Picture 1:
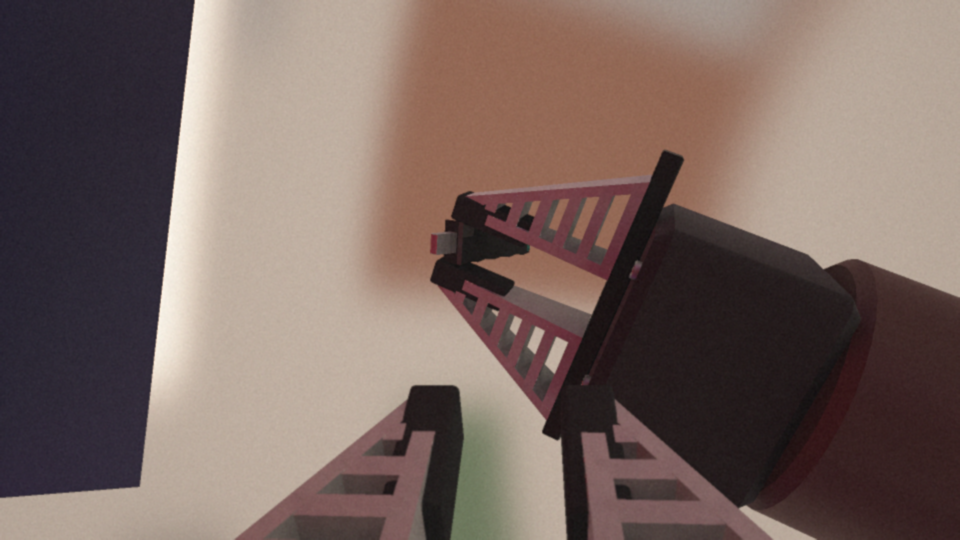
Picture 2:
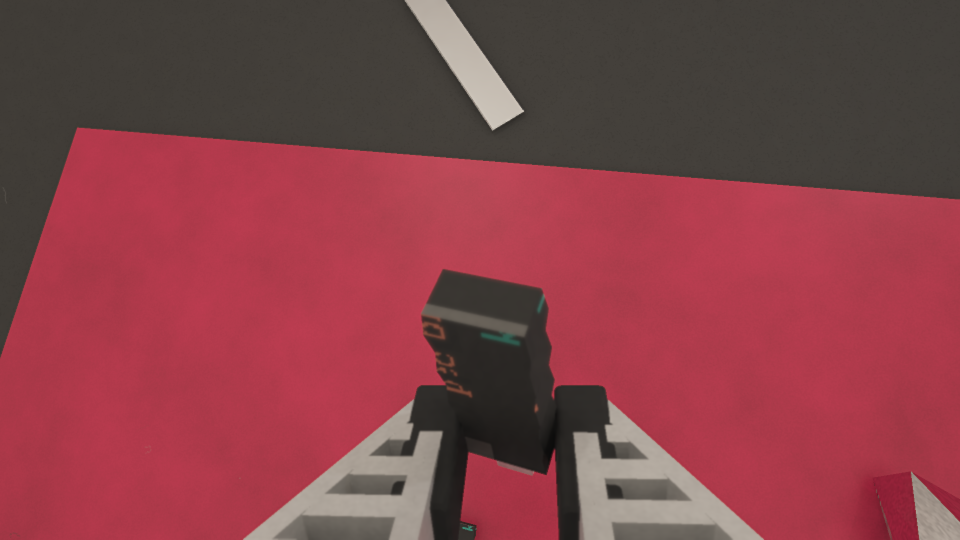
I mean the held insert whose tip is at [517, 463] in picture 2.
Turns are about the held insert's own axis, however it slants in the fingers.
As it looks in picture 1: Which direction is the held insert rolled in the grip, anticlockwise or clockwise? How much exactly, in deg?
17 degrees anticlockwise
